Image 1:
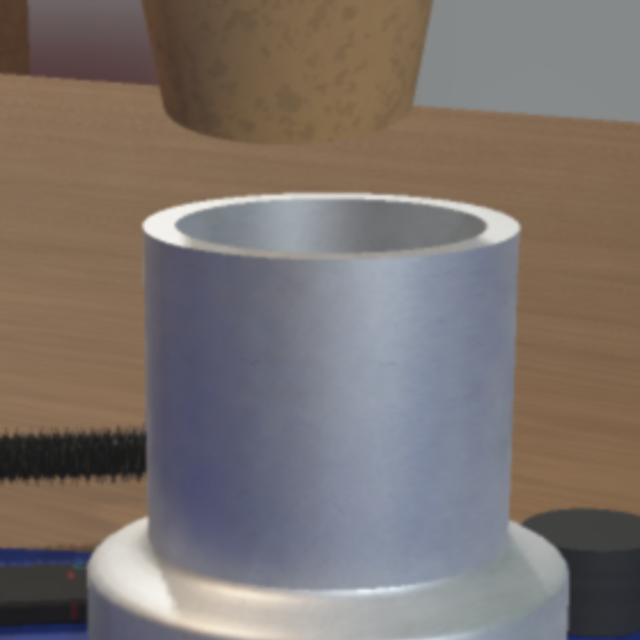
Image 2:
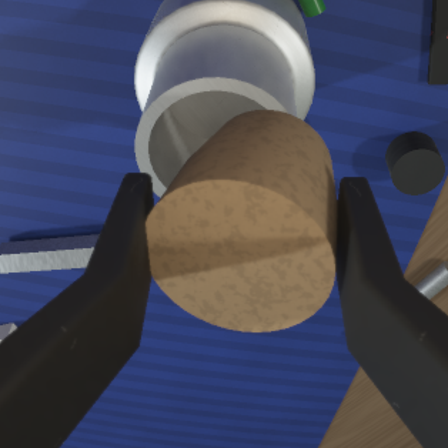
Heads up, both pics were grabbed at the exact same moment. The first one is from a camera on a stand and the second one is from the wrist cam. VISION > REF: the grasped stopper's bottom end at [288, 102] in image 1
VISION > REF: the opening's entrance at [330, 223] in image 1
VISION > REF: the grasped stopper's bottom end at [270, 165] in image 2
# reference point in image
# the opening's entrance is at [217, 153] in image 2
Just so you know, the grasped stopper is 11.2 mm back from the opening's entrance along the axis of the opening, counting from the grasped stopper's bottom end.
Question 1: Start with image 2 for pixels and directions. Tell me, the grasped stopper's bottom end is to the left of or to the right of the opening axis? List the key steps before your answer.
Leading end at [270, 165], opening at [217, 153]
Gap along the axis ≈ 11.2 mm
Pushed straight in, it lands at [268, 139]
Its miss has a component of 51.3 px to the right
Scale that way ≈ 4.28 px/mm
Offset = 51.3 / 4.28 = 12.0 mm
So: right
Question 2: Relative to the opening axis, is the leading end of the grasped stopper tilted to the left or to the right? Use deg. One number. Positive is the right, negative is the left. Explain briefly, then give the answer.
Leading end at [270, 165]
30 mm back along its center line: [239, 253]
If it were straight, that would be at [273, 258]
The difference has a component of 34.2 px to the left
At about 5.66 px/mm, that's 34.2 / 5.66 = 6.0 mm
Its tail end leans asin(6.0 / 30) = 12° that way, so its leading end points to the right
So: 12
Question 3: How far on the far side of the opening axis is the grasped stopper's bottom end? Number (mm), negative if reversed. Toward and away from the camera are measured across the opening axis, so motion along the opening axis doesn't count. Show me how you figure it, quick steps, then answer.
Image 2: leading end at [270, 165], opening at [217, 153]
Image 1: leading end at [288, 102], opening at [330, 223]
Let g be the gap along the axis, d the offset away from image 2's camera, and s the offset to the right in image 2
s ≈ 12.0 mm
In image 2 it looks 1.5 mm out along the axis: 0.53 g + 0.84 d - 0.07 s = 1.5
In image 1 it looks 13.0 mm out along the axis: 0.98 g + 0.01 d + 0.17 s = 13.0
Solving: g = 11.2 mm, d = -4.3 mm
So: -4.3
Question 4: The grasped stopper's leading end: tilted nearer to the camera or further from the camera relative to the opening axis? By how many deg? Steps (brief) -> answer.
If it were straight, the grasped stopper would be seen about 33° from end-on
It's seen about 33° from end-on
Its tail end leans 33 - 33 = 0°
So: 0°
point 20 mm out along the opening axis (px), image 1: [332, 29]
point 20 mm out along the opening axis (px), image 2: [212, 204]
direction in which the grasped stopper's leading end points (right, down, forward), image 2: [0.17, -0.54, 0.82]
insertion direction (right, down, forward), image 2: [-0.03, -0.57, 0.82]
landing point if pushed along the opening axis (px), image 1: [287, 204]
